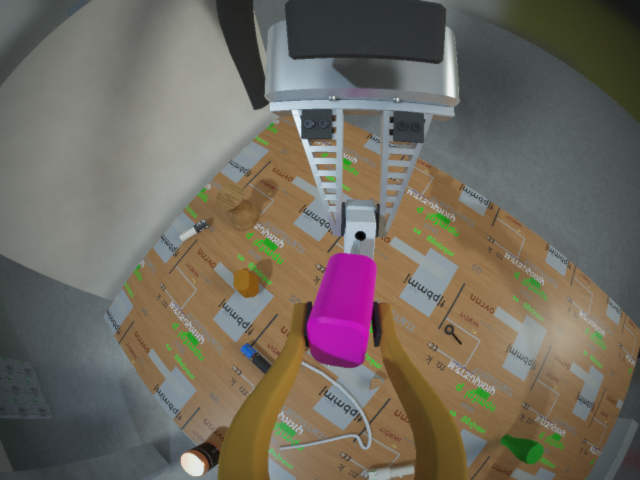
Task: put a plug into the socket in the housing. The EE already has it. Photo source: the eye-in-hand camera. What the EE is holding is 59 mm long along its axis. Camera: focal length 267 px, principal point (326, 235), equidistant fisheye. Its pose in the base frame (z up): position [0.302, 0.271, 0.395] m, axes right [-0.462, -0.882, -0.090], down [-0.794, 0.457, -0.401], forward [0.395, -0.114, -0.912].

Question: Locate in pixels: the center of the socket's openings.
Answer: (359, 251)
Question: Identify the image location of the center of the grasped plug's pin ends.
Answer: (356, 256)
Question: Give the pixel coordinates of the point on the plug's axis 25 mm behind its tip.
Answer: (349, 288)
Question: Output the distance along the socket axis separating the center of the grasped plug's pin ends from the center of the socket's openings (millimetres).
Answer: 2.8 mm
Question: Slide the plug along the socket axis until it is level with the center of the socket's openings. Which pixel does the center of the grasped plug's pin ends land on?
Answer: (356, 254)
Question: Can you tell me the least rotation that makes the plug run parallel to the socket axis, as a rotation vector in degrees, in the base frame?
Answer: [7, 4, 5]
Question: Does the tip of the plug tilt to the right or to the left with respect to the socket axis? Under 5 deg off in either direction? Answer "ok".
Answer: Right
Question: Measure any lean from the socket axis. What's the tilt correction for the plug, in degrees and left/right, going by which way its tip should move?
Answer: 7° left
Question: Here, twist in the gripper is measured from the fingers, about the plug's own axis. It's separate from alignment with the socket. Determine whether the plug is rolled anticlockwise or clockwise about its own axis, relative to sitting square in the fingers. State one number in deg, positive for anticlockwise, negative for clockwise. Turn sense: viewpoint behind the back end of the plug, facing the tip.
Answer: 0
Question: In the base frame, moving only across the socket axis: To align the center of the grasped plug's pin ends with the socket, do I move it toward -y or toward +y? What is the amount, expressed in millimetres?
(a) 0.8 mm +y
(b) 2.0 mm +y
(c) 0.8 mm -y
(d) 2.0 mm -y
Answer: d
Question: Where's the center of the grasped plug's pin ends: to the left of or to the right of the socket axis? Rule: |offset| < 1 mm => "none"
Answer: Left
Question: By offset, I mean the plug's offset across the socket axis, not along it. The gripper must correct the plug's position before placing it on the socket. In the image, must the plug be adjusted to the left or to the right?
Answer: To the right
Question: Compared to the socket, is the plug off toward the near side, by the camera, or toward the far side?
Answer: Toward the far side, 1.7 mm.
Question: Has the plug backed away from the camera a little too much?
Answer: Yes
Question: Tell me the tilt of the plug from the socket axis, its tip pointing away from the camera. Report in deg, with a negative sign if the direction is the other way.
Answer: -7
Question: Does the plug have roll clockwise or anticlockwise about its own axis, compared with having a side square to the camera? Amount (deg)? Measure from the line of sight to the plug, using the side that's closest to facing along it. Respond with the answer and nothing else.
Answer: Anticlockwise, 6 deg
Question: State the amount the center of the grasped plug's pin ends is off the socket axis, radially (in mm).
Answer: 2.4 mm
